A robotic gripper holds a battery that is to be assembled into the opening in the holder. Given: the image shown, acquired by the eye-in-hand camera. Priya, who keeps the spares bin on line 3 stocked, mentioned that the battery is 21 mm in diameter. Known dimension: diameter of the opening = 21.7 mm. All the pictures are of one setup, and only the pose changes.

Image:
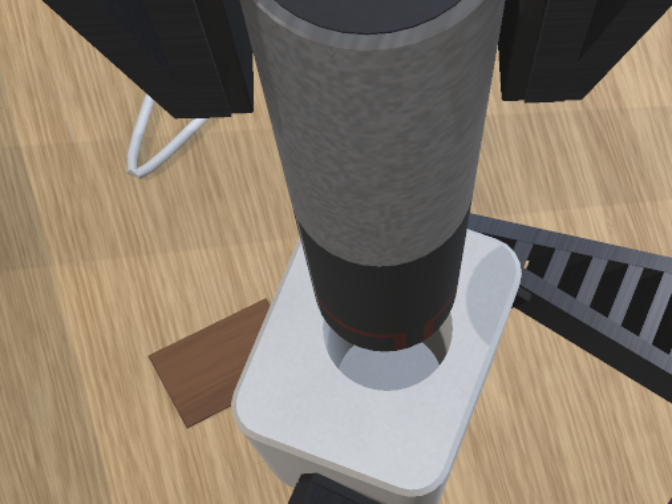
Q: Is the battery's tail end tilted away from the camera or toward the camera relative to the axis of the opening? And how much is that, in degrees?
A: 0.0°
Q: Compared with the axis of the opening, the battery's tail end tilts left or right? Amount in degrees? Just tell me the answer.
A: Left, 0.2°
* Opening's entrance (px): (387, 327)
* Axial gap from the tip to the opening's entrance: 19 mm

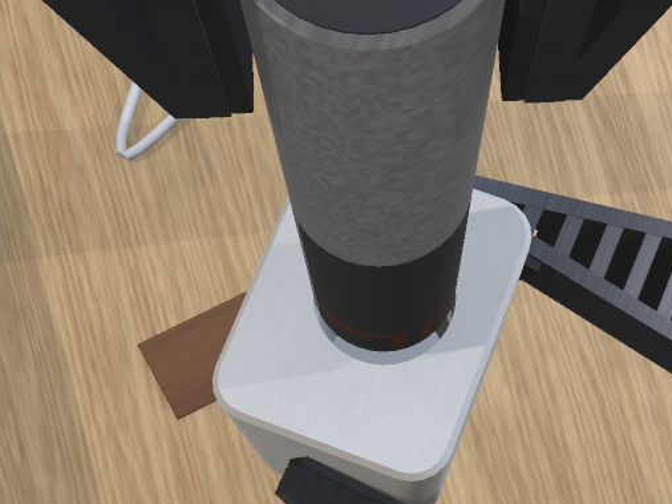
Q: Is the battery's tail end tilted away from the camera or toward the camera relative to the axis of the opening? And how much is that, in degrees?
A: 0.0°
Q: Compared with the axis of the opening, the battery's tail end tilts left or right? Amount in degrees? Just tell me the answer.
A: 0.0°
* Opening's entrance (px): (384, 295)
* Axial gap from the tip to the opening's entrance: 5 mm

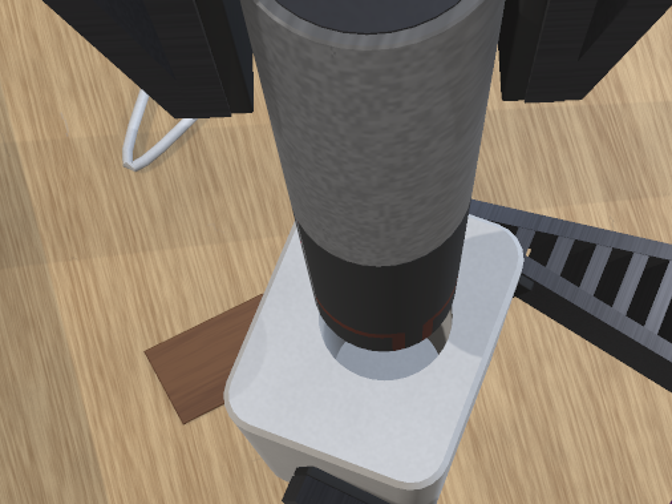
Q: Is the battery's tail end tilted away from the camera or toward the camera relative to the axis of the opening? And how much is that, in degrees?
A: 0.0°
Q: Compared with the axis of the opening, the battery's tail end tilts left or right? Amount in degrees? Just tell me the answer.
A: 0.0°
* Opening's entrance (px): (385, 315)
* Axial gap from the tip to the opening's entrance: 14 mm

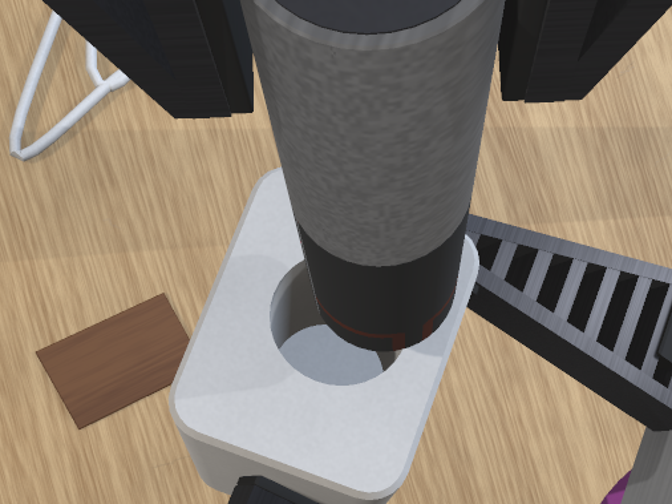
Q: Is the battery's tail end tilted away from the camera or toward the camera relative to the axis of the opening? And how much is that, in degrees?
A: Toward, 2.1°
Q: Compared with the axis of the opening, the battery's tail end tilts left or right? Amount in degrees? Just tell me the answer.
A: Left, 7.3°
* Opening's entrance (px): (340, 317)
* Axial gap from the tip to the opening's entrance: 8 mm

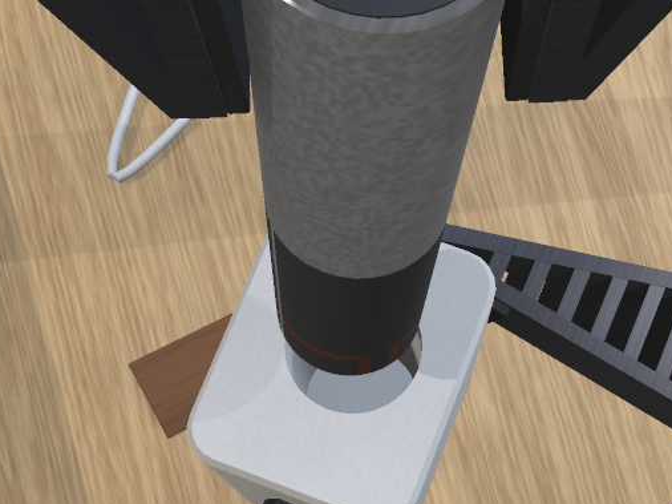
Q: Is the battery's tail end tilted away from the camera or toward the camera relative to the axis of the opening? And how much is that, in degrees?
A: Away, 3.2°
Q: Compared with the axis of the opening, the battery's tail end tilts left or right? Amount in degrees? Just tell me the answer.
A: Right, 5.3°
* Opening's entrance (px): (353, 346)
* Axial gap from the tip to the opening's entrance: 11 mm

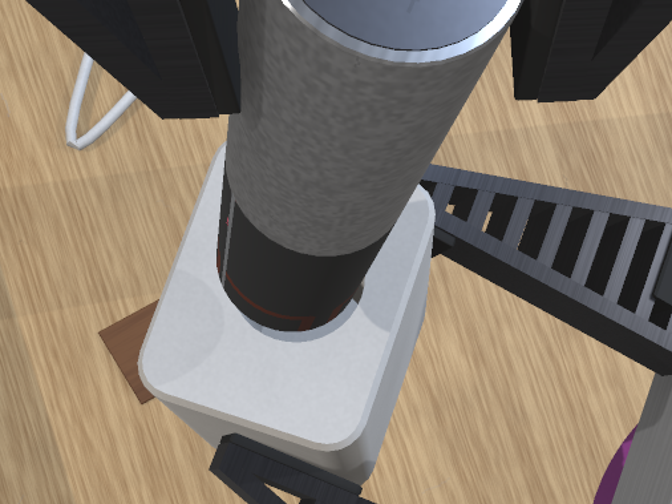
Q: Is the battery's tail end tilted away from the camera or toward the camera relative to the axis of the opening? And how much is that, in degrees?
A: Toward, 5.1°
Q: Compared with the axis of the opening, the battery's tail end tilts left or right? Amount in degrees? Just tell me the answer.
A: Right, 11.9°
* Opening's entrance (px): (297, 276)
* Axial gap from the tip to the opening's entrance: 12 mm
